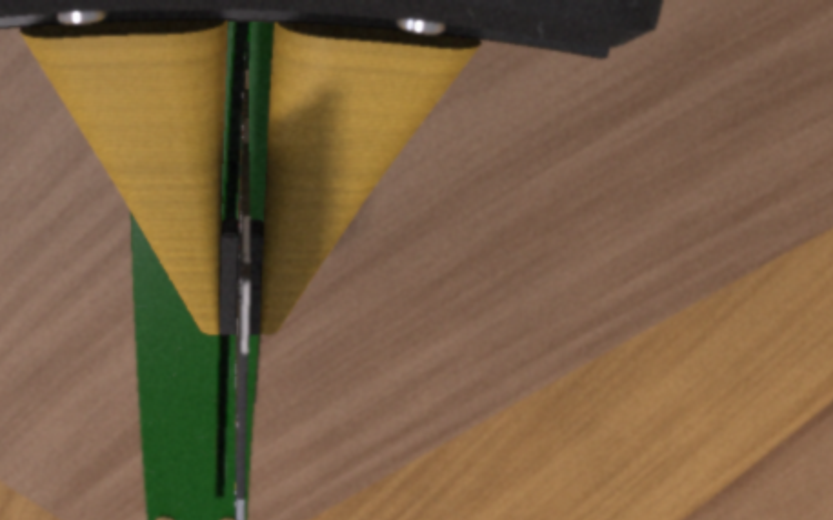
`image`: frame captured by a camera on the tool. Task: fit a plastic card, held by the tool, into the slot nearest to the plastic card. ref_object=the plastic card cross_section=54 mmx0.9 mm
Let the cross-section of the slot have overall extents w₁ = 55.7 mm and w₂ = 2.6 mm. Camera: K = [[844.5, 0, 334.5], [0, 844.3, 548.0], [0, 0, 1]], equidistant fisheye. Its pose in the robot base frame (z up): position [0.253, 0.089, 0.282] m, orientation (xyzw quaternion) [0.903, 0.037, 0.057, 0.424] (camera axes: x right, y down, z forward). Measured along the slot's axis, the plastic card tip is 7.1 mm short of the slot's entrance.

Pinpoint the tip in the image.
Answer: [241, 171]
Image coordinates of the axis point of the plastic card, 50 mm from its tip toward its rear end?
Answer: [240, 310]
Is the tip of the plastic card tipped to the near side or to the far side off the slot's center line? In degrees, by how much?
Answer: Far side, 1°
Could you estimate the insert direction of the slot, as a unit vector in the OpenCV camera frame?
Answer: [-0.07, -0.77, 0.63]
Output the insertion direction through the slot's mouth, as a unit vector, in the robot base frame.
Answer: [0.00, 0.00, -1.00]
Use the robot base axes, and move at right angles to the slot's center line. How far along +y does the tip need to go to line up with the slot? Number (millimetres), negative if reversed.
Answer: 1.3
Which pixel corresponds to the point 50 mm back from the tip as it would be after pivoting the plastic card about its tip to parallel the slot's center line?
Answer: [236, 314]
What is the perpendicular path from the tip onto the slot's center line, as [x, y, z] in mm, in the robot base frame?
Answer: [-1.7, 1.3, 0.0]
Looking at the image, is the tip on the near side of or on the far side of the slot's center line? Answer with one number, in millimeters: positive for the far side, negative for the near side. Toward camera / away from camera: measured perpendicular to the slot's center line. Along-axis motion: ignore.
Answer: 1.3
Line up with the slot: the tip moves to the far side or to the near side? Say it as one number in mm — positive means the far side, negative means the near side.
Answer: -1.3
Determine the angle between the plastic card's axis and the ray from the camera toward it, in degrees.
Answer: 24°
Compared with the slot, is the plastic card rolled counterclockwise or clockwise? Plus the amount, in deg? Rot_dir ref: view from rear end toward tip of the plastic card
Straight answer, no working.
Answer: Counterclockwise, 1°
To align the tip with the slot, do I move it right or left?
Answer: Left
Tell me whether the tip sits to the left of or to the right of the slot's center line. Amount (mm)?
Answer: Right, 1.7 mm
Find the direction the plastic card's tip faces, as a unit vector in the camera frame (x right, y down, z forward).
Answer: [-0.09, -0.76, 0.64]
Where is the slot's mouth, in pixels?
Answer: [234, 151]
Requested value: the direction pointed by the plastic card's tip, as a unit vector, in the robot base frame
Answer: [-0.01, -0.01, -1.00]
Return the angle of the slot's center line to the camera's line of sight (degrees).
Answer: 24°
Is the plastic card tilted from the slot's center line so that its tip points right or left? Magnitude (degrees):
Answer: Left, 1°
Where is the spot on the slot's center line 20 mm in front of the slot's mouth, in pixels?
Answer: [231, 194]
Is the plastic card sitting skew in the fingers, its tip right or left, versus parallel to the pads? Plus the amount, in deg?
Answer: Left, 1°
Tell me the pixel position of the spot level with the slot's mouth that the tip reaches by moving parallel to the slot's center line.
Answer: [242, 157]
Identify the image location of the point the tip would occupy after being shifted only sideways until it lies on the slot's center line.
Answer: [233, 165]
